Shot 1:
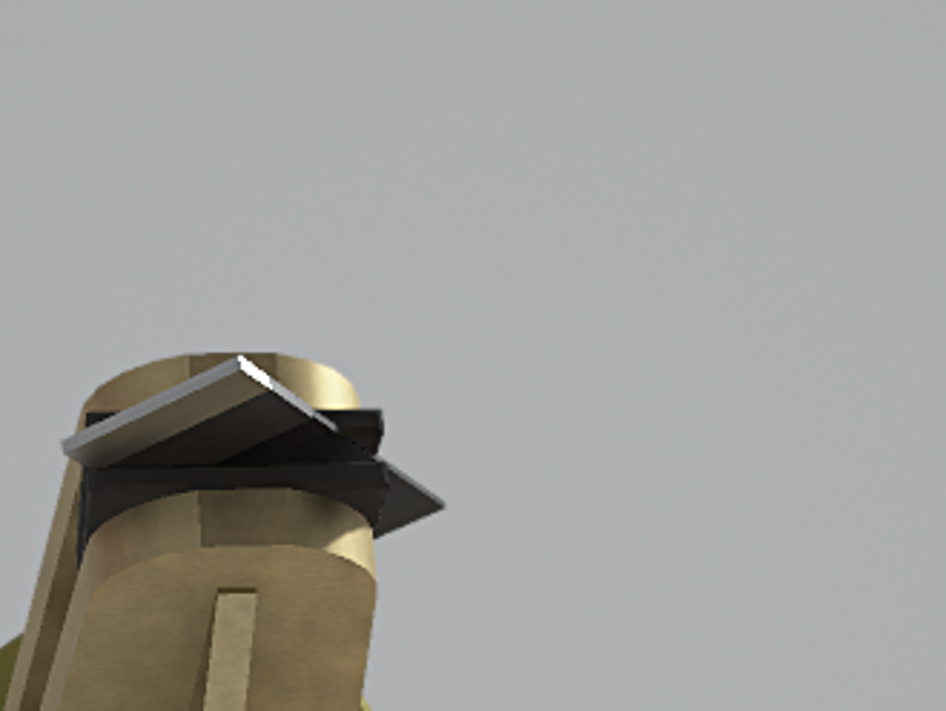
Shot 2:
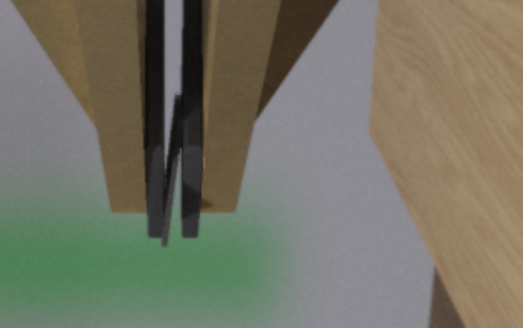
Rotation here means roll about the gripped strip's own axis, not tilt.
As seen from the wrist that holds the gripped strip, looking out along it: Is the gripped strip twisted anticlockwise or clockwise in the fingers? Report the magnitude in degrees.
7° clockwise

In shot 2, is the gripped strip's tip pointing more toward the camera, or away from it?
Away
